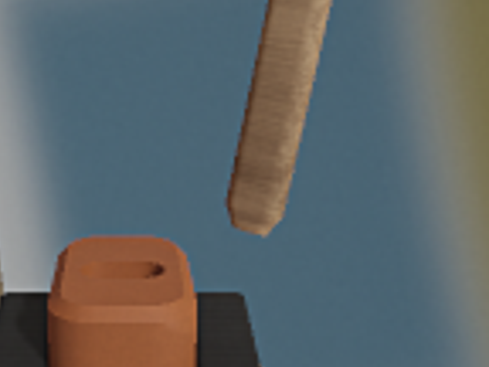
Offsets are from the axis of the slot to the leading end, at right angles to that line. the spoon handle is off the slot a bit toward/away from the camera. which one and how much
away, 18.0 mm

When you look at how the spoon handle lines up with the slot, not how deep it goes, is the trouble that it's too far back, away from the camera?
Yes

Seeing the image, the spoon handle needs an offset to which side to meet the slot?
The left

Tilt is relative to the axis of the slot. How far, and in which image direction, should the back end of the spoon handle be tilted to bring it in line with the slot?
10° to the left

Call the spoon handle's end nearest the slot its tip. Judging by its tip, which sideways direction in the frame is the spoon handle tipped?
Left

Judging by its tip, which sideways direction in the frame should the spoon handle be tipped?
Right

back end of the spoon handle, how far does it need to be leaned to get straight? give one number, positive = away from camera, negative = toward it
-6°

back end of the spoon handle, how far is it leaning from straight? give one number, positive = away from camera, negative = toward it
+6°

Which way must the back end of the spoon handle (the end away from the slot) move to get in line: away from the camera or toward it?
Toward it
